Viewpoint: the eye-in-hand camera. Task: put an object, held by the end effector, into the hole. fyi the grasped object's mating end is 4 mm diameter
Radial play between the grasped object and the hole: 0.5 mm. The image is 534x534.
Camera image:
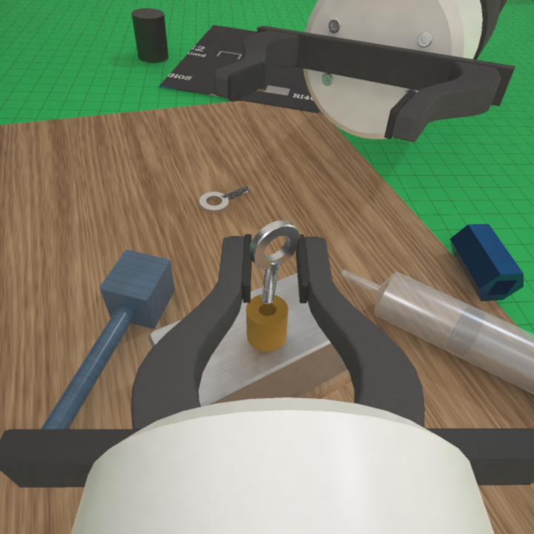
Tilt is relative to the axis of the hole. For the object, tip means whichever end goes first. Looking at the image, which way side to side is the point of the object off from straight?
Left
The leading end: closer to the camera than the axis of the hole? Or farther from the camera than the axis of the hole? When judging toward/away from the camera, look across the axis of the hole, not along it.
Farther
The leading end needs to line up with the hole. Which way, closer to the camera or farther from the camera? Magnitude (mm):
Closer, 3.7 mm
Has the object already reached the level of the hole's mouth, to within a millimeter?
Yes
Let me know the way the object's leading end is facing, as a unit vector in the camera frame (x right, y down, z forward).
[-0.11, 0.74, 0.66]
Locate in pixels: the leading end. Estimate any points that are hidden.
(267, 299)
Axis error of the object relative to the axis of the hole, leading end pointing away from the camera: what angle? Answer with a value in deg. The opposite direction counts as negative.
0
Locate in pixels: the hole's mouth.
(267, 308)
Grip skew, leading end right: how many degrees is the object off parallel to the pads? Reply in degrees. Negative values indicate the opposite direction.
-5
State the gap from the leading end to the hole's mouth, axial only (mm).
0.3 mm
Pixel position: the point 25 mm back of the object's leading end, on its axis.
(276, 234)
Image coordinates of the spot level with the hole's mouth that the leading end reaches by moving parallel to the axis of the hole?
(267, 300)
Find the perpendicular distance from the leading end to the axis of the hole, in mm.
3.7 mm
